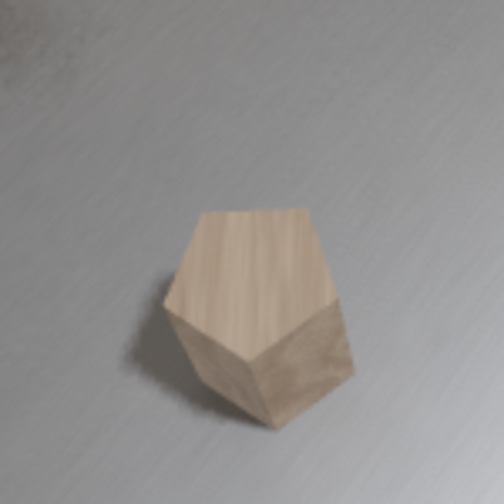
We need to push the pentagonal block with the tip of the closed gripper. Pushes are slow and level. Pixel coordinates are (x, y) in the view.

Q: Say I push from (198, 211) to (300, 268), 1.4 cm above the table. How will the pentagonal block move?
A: It slides, and turns clockwise by about 15° (seen from above).
